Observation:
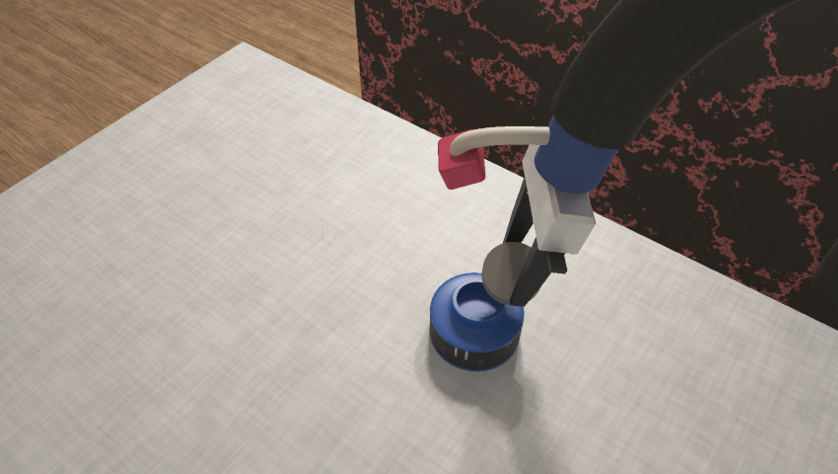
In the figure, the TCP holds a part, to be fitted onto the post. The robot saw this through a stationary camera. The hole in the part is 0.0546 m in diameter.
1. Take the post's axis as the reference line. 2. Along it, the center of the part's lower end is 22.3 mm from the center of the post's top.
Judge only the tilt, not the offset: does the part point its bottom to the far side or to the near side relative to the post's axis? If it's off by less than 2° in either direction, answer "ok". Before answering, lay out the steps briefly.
If it were straight, the part would be seen about 38° from end-on
It's seen about 17° from end-on
Its top leans 38 - 17 = 21° to the near side, so its bottom points to the far side
=> Far side
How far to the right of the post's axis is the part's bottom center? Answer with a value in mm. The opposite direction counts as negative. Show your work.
Bottom at (512, 276), post at (478, 299)
Gap along the axis ≈ 22.3 mm
Pushed straight on, it lands at (509, 289)
Its miss has a component of 29.7 px right
Scale that way ≈ 1.01 px/mm
Offset = 29.7 / 1.01 = 29.4 mm
=> 29.4
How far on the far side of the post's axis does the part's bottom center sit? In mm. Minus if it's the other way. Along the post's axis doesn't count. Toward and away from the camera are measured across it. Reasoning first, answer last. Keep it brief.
Bottom at (512, 276), post at (478, 299)
Gap along the axis ≈ 22.3 mm
Pushed straight on, it lands at (509, 289)
Its miss has a component of 14.7 px to the far side
Scale that way ≈ 0.81 px/mm
Offset = 14.7 / 0.81 = 18.1 mm
=> 18.1
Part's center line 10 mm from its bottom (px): (513, 273)
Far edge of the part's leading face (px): (516, 247)
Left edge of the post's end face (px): (453, 295)
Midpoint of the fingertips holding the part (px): (512, 276)
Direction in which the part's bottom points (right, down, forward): [0.05, 0.34, 0.94]
